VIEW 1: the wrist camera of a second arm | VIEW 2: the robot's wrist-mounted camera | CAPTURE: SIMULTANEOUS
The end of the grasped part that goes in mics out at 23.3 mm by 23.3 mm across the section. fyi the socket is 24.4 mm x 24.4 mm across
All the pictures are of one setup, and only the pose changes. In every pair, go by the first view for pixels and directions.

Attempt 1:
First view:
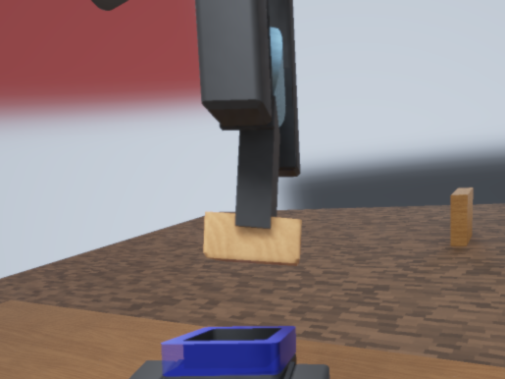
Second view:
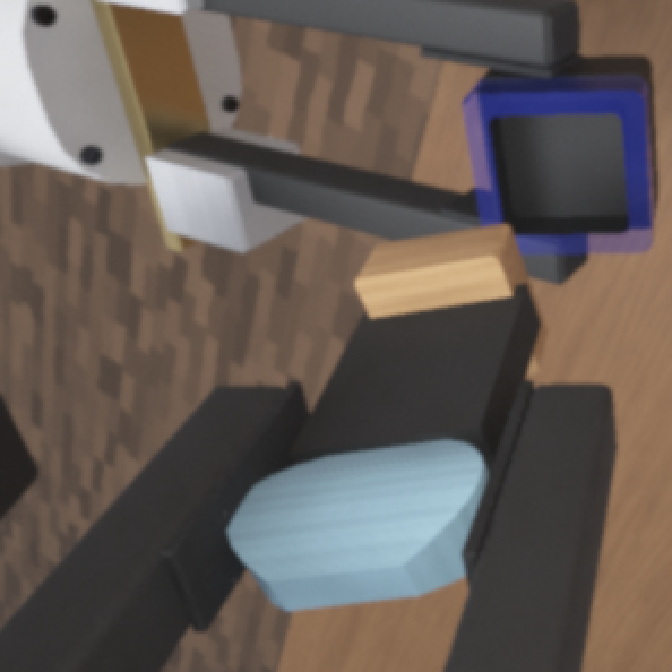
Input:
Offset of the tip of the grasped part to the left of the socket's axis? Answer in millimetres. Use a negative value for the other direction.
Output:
-6.3

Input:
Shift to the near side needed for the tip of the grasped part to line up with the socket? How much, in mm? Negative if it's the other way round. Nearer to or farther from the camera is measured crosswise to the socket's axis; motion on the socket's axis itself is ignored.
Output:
-16.2

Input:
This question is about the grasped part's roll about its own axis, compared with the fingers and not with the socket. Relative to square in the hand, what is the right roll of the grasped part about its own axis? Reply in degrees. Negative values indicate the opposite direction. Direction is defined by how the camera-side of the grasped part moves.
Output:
9

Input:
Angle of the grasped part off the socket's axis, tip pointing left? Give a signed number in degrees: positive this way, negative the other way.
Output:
4

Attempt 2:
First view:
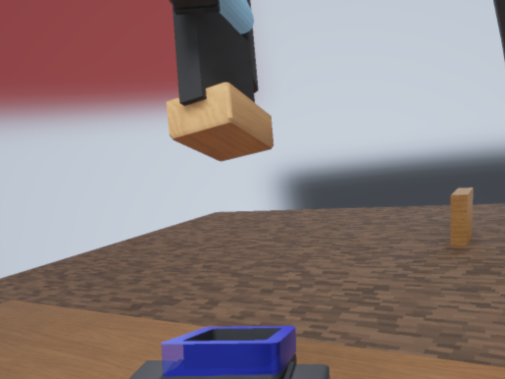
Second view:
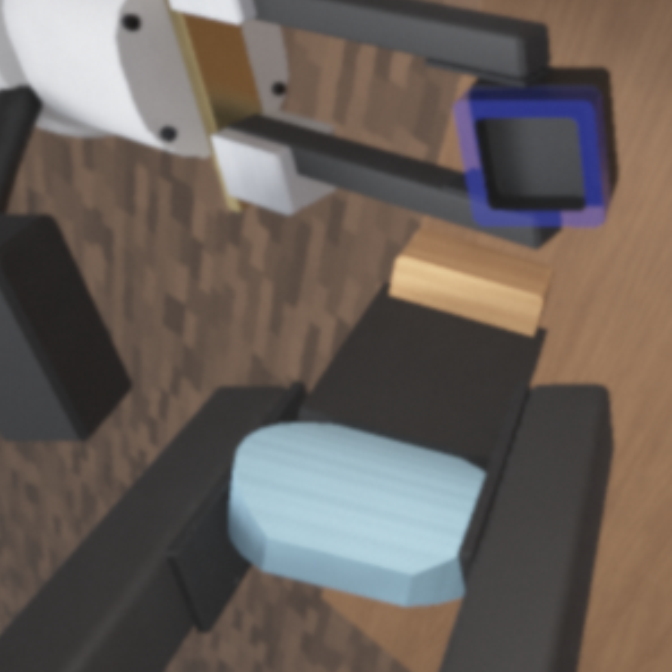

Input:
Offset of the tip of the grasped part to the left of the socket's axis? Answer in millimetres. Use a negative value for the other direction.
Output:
1.8

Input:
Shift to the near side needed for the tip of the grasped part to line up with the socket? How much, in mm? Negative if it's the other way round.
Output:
6.6

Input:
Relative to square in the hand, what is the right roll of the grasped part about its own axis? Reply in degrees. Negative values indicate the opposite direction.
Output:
-20

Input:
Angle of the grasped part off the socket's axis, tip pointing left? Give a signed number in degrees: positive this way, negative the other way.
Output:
-3
